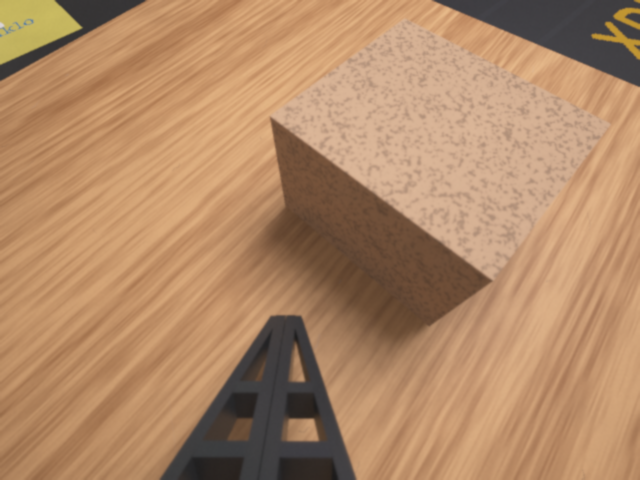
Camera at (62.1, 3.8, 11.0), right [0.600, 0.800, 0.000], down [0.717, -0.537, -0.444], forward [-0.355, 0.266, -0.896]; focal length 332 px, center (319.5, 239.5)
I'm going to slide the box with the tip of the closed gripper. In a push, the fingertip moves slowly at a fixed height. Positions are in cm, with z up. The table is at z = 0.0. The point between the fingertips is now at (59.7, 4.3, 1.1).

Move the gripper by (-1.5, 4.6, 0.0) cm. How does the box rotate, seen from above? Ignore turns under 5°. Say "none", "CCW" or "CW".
CW

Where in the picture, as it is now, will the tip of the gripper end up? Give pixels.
(370, 205)

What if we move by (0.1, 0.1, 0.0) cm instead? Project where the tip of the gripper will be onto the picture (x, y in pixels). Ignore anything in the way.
(290, 320)
